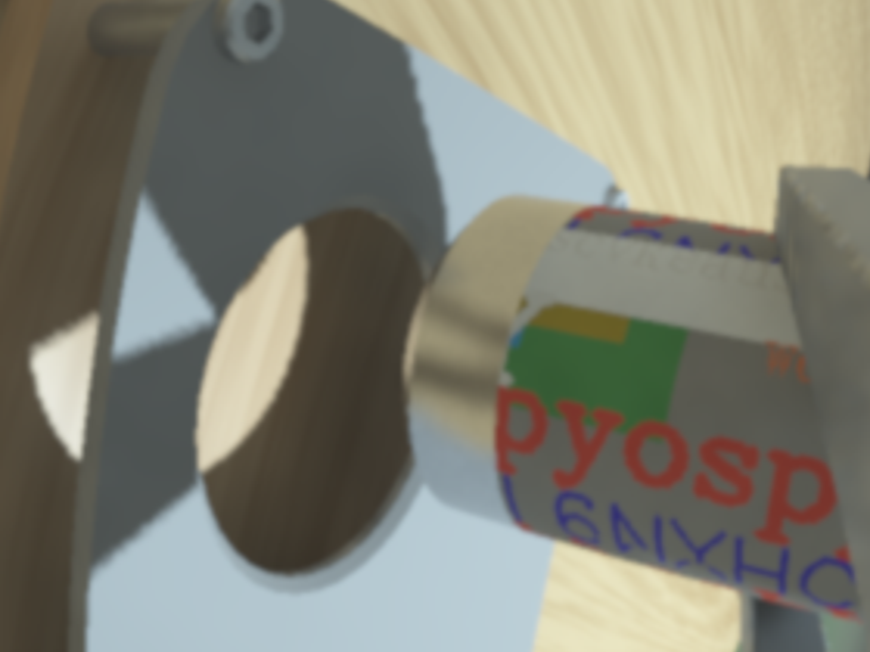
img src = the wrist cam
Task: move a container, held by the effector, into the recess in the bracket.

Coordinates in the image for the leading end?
[482, 350]
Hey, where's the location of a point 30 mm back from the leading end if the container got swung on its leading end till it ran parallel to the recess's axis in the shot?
[793, 424]
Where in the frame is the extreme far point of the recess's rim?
[440, 418]
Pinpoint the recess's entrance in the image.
[347, 400]
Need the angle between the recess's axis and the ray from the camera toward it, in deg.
53.6°
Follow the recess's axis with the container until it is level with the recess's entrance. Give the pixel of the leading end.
[382, 326]
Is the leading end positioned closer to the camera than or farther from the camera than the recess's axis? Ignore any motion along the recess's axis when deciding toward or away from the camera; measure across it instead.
farther
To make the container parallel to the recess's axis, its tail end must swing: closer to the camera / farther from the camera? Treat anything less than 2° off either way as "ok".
ok
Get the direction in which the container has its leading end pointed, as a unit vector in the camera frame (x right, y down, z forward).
[-0.93, -0.20, 0.32]
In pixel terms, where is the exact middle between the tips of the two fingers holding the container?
[790, 395]
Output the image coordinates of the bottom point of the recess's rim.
[305, 580]
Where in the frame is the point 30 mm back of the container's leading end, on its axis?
[795, 419]
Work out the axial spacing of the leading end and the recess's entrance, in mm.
11.9 mm
